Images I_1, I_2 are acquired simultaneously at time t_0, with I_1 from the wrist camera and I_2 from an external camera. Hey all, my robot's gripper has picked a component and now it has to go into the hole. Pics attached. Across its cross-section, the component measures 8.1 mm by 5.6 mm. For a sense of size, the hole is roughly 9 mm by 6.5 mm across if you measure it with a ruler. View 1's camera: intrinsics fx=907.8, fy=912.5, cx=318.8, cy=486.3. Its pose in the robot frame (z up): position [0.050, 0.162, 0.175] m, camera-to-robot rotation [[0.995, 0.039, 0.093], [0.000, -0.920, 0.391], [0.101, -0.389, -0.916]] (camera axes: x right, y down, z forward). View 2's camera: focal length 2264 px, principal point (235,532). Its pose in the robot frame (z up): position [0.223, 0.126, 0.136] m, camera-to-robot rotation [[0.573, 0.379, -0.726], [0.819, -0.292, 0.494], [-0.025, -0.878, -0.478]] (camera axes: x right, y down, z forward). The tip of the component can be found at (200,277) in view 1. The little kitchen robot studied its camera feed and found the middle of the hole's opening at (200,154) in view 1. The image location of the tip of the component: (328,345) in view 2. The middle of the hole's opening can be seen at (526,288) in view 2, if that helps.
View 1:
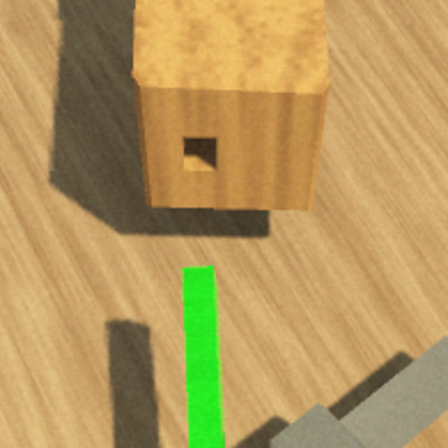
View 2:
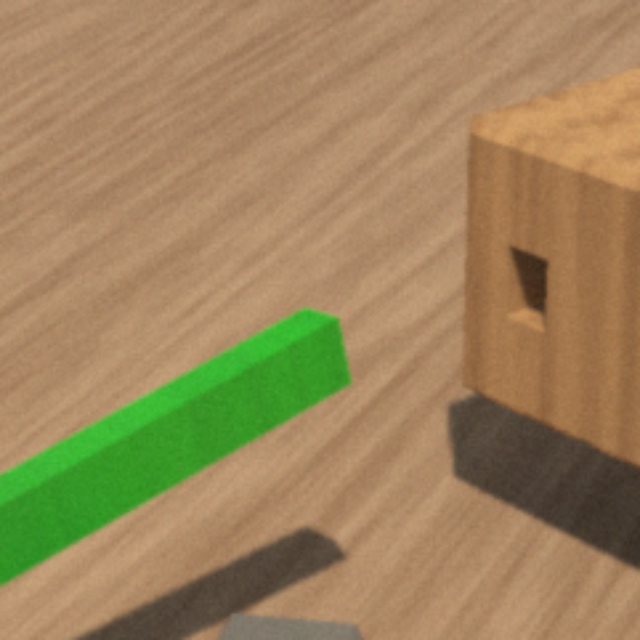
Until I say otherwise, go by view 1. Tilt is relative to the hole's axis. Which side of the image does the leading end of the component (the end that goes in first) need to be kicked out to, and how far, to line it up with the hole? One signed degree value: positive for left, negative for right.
-2°
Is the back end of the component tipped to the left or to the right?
right
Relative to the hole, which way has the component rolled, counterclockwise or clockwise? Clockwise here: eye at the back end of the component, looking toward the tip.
counterclockwise
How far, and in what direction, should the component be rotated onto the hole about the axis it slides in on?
6 degrees clockwise
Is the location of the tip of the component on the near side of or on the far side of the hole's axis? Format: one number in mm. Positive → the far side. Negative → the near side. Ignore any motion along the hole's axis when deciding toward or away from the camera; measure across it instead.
-1.5
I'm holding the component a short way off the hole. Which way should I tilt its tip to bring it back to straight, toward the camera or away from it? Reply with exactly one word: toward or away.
away
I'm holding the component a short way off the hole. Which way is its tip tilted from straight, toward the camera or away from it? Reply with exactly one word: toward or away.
toward
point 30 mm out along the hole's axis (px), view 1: (200,282)
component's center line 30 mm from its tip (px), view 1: (206,435)
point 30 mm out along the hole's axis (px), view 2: (328,358)
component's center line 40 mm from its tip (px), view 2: (36,509)
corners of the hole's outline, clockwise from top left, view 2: (508,244), (548,260), (544,332), (505,316)
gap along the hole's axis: 30.0 mm
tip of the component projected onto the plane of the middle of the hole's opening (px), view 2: (527,276)
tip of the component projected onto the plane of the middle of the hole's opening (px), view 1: (200,148)
